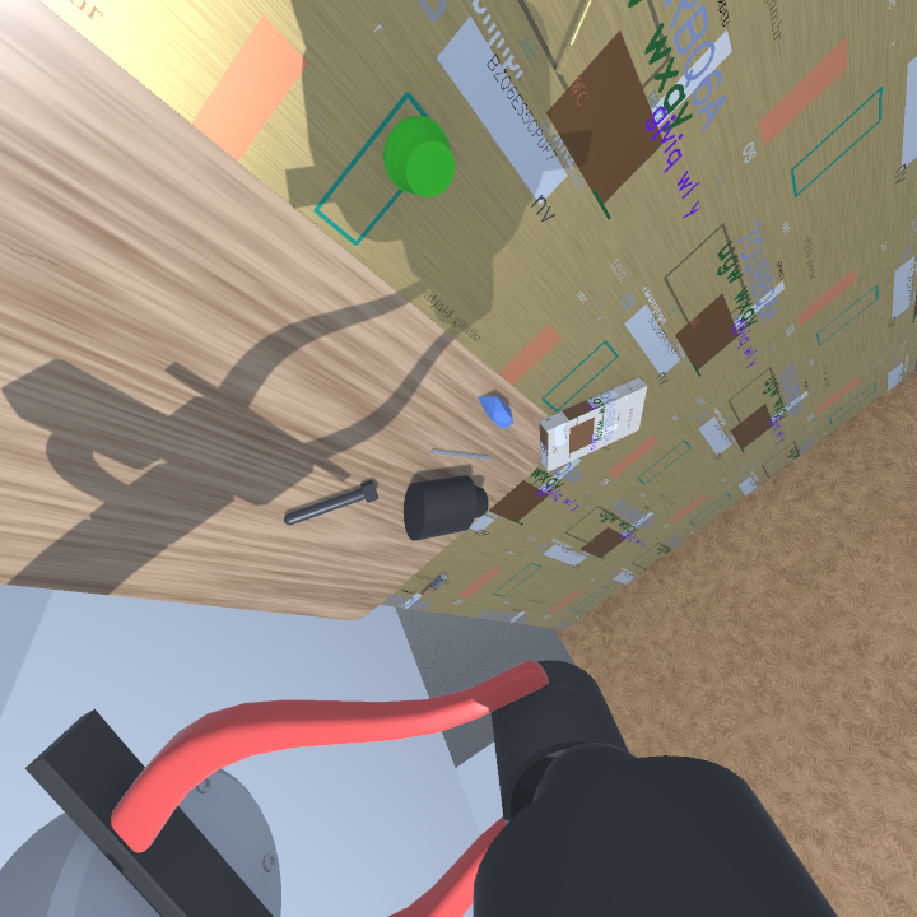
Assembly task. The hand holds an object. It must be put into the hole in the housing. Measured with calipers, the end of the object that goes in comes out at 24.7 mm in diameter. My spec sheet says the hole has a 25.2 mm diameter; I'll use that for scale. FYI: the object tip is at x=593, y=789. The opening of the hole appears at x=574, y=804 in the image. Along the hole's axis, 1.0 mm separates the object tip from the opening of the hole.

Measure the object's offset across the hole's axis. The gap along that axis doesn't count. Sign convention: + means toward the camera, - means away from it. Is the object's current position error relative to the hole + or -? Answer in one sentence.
The error is +.

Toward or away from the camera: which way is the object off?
Toward the camera

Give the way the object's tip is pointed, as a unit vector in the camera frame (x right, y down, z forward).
[0.01, -0.16, 0.99]

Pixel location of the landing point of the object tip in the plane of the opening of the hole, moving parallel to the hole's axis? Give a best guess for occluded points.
x=592, y=785

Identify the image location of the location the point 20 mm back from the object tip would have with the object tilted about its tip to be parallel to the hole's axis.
x=628, y=893

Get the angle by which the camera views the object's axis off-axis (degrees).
42°

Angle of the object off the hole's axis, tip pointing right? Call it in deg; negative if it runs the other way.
2

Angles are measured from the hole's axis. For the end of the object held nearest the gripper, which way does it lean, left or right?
left

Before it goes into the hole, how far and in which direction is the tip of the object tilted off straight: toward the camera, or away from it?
2° away from the camera
